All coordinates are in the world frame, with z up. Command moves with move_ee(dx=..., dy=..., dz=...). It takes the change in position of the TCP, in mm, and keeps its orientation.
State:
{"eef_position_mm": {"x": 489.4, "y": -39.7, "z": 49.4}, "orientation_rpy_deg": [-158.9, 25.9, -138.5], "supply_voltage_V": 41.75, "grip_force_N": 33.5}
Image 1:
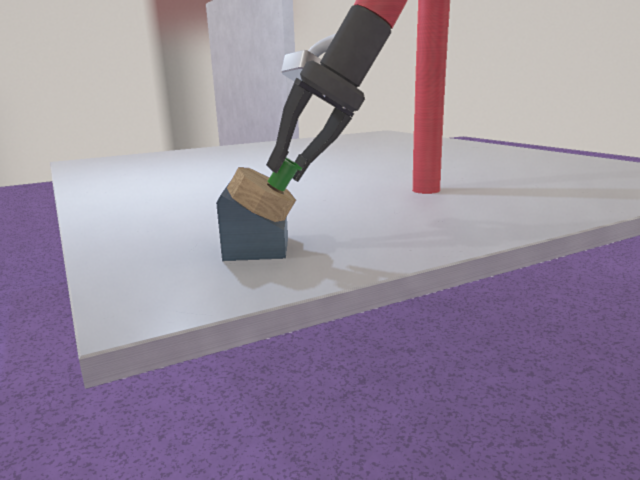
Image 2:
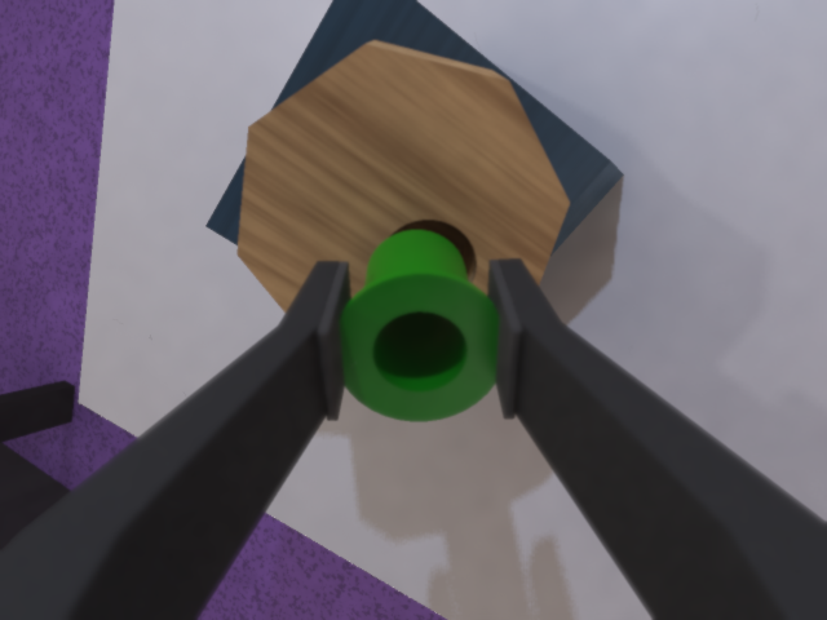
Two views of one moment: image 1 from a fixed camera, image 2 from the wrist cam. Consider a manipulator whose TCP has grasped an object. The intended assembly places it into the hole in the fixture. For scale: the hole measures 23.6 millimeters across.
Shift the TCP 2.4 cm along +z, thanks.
move_ee(dx=0.0, dy=0.0, dz=24.0)

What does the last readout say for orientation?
[-158.9, 25.9, -138.5]
